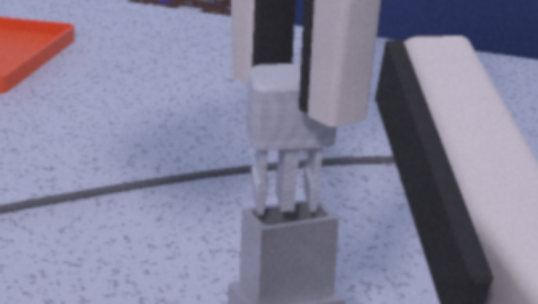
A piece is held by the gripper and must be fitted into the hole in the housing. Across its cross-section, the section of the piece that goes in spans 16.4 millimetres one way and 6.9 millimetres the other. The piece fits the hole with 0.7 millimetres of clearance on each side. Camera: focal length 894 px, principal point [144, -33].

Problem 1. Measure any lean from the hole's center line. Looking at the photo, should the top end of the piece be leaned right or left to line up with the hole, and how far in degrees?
Left, 2°

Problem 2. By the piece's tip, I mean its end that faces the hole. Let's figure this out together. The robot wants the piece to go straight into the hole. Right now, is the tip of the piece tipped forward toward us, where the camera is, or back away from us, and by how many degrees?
Back away from us, 16 degrees.

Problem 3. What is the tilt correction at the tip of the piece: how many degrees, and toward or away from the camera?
16° toward the camera

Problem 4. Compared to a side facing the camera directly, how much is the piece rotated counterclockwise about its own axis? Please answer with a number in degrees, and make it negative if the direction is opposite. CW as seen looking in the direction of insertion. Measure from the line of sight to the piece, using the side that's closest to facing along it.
15

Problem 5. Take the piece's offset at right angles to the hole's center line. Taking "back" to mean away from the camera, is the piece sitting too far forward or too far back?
too far back

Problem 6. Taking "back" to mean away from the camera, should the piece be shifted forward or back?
forward

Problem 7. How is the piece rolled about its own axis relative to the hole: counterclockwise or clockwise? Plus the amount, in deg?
Clockwise, 14°

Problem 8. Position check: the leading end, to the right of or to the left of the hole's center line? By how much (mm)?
Left, 1.5 mm

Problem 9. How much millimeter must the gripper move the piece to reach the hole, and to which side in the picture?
1.5 mm to the right

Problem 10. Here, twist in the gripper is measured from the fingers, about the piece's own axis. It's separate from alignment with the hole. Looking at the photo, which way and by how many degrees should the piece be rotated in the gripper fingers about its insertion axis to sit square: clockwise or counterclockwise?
counterclockwise, 26°

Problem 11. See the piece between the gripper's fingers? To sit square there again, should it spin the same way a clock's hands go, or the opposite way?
It should spin the opposite way to a clock's hands, by 26°.
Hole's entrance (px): [289, 213]
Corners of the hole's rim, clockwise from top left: [249, 210], [314, 200], [330, 216], [264, 226]
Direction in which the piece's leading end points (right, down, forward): [0.01, 0.88, 0.47]
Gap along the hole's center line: 1.4 mm
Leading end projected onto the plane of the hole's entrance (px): [284, 208]
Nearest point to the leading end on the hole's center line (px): [290, 208]
